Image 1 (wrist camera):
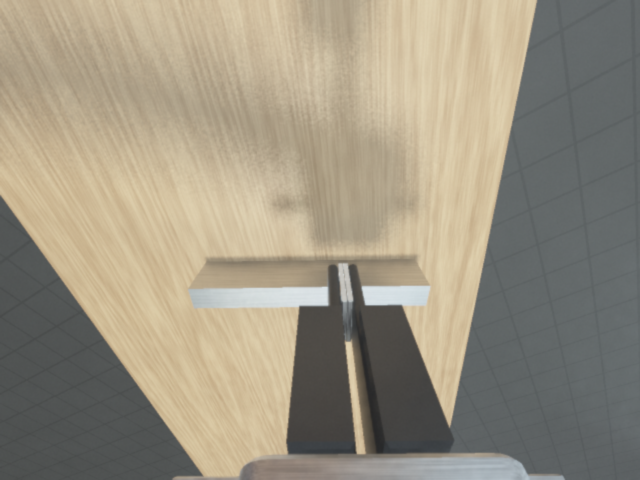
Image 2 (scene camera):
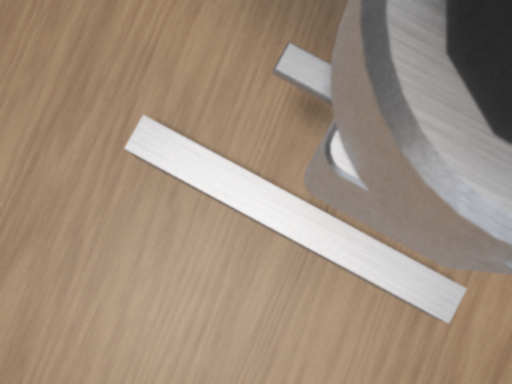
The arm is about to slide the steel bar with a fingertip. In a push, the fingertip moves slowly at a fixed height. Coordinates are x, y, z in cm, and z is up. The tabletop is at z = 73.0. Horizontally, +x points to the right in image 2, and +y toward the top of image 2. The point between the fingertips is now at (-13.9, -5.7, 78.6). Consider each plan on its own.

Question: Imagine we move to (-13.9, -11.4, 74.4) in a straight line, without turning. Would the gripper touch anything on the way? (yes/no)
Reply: yes

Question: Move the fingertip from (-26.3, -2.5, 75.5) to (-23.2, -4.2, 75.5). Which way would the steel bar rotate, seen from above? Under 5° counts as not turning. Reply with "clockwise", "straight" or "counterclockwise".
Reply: straight

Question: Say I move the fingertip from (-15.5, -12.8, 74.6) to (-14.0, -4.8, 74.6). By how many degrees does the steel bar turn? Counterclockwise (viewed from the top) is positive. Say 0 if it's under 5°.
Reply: 42

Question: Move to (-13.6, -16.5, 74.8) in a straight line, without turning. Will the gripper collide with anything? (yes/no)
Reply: no

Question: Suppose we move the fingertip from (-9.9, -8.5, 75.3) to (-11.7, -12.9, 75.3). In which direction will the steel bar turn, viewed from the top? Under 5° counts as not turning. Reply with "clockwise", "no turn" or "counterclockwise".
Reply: clockwise

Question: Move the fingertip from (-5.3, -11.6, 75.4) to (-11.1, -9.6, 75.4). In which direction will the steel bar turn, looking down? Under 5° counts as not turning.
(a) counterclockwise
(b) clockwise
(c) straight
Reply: c

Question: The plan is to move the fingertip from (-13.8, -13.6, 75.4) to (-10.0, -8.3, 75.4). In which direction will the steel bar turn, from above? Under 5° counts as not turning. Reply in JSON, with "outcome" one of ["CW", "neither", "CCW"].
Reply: {"outcome": "CCW"}

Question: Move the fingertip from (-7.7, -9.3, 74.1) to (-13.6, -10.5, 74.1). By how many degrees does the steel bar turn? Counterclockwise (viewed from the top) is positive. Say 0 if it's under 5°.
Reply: -21

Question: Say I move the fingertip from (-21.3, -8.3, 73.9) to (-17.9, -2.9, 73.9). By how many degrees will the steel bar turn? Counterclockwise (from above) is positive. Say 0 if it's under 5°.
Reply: -38
